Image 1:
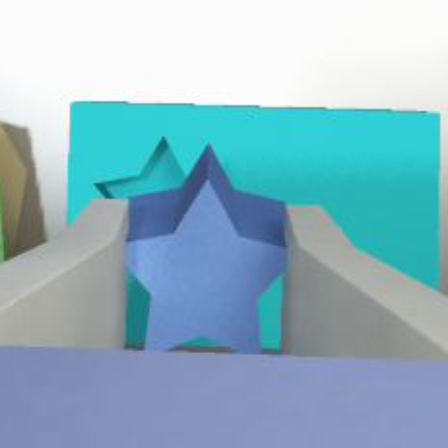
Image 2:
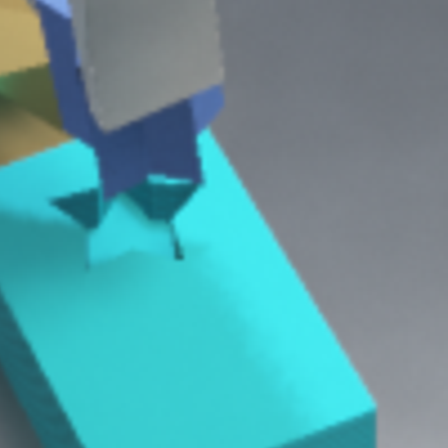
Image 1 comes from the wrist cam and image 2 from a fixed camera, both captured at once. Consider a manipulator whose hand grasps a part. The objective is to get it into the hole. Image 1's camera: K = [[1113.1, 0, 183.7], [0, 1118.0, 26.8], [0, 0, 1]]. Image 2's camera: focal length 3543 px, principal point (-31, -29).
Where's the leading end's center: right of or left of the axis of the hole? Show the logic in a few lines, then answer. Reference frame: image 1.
Leading end at (206, 224), hole at (161, 208)
Gap along the axis ≈ 32.5 mm
Pushed straight in, it lands at (205, 206)
Its miss has a component of 44.1 px right
Scale that way ≈ 4.56 px/mm
Offset = 44.1 / 4.56 = 9.7 mm
Final answer: right

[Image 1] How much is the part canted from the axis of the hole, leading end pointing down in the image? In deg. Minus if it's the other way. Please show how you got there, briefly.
Leading end at (206, 224)
30 mm back along its center line: (205, 265)
If it were straight, that would be at (207, 247)
The difference has a component of 17.7 px down in the image
At about 6.21 px/mm, that's 17.7 / 6.21 = 2.9 mm
Its back end leans asin(2.9 / 30) = 6° that way, so its leading end points up in the image
Final answer: -6
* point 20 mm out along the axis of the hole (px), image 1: (158, 219)
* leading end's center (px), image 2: (147, 138)
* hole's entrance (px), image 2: (127, 212)
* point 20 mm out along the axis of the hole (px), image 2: (124, 146)
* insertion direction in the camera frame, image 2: [0.07, 0.67, 0.74]
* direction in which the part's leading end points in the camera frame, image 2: [0.16, 0.64, 0.75]
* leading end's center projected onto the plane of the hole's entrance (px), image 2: (152, 247)
